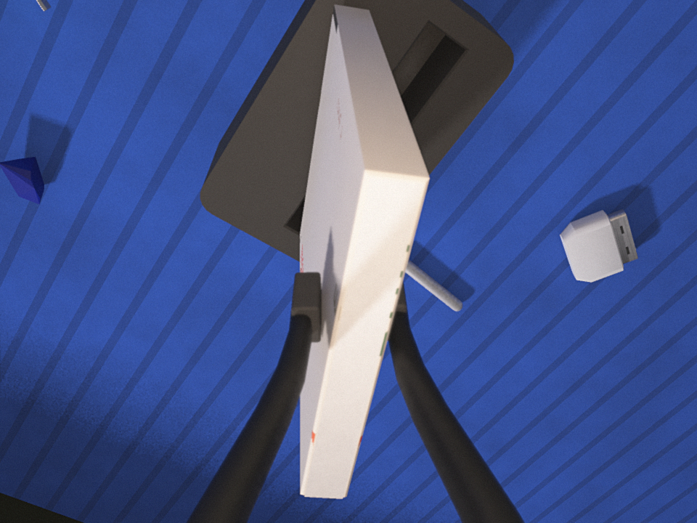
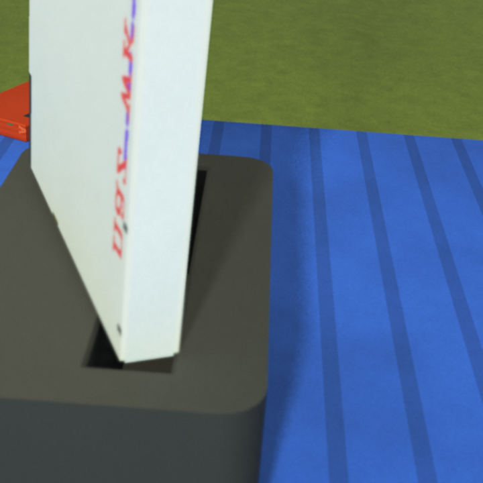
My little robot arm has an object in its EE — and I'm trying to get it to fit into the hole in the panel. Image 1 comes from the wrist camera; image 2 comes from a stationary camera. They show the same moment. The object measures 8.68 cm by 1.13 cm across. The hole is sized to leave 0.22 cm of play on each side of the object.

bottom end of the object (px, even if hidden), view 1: (331,132)
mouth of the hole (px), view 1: (369,144)
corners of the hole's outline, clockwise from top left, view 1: (429,23), (466,50), (320,245), (285,226)
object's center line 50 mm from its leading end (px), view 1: (337,199)
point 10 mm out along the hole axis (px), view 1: (370,155)
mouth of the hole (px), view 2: (158,247)
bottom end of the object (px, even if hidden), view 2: (92,245)
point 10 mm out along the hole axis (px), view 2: (158,208)
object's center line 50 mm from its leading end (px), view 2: (100,24)
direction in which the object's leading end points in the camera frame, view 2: [-0.11, 0.87, 0.48]
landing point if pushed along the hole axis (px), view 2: (92,250)
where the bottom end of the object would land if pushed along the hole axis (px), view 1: (331,131)
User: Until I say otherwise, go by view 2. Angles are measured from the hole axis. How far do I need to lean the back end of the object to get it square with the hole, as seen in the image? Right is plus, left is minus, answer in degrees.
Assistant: -2.9°
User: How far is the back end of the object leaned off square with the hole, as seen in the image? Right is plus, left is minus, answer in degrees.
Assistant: 2.9°
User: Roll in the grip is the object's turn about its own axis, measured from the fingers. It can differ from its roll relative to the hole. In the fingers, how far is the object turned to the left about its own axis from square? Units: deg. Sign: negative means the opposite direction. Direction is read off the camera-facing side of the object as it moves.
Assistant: 11.1
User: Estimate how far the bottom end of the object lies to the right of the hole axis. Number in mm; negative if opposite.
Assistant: -14.8
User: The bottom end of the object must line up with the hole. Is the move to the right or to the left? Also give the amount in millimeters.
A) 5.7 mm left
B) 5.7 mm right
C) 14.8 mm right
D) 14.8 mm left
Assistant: C
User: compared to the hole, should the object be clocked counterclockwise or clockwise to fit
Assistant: clockwise
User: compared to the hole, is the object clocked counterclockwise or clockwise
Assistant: counterclockwise
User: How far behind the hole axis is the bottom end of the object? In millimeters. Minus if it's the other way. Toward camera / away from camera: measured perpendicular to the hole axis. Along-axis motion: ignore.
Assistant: -1.2
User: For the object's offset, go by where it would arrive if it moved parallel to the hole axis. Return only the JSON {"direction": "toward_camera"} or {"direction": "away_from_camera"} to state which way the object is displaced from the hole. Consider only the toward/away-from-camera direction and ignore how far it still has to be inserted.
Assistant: {"direction": "toward_camera"}
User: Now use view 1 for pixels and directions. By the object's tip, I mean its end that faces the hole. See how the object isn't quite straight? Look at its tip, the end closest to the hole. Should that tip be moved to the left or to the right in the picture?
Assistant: Right
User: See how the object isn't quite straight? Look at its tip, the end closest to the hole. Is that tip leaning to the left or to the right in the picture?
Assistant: Left
